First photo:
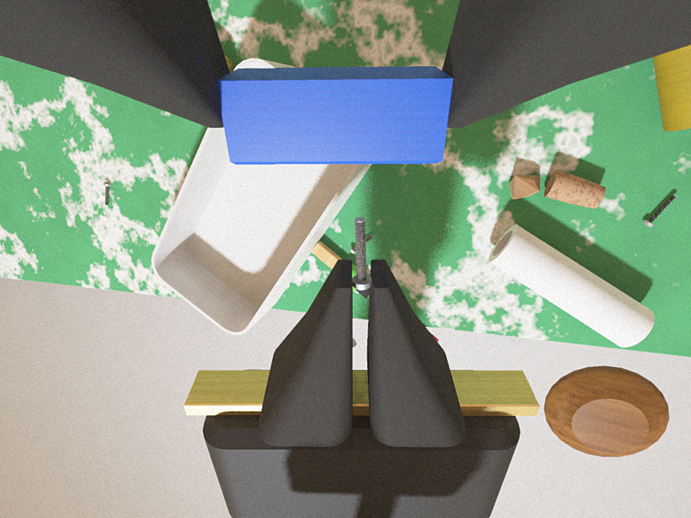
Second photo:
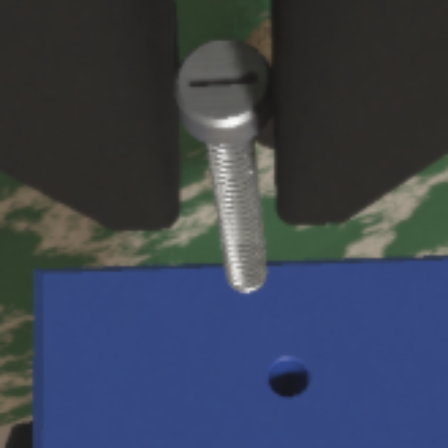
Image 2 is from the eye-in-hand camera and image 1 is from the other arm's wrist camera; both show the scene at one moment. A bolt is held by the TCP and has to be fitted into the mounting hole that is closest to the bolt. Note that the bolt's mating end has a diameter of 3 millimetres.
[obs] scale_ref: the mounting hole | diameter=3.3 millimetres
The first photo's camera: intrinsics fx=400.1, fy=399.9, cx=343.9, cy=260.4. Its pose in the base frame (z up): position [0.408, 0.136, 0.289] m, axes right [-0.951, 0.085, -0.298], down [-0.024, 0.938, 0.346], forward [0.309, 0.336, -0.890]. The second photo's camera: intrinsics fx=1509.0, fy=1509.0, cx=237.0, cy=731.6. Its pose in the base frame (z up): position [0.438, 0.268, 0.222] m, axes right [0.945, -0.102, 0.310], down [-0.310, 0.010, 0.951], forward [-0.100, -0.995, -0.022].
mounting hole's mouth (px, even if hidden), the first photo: (348, 154)
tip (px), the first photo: (359, 219)
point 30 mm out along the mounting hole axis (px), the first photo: (348, 258)
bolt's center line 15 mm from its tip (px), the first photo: (361, 266)
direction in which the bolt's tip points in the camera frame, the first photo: [-0.05, -0.84, -0.54]
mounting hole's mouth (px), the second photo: (288, 376)
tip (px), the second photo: (246, 274)
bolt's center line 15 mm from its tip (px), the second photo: (231, 148)
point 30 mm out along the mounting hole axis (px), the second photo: (289, 162)
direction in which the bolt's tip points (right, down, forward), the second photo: [0.07, 0.22, 0.97]
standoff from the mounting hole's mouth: 0.017 m
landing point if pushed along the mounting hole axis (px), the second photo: (251, 382)
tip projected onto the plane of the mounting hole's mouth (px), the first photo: (360, 154)
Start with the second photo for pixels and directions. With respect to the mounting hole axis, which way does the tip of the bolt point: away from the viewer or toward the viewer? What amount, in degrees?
0°
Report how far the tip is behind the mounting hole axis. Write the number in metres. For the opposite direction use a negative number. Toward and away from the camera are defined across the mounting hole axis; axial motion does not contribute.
0.000
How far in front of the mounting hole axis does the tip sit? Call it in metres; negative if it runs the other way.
0.000
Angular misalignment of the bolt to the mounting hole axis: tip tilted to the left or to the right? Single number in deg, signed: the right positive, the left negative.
+2
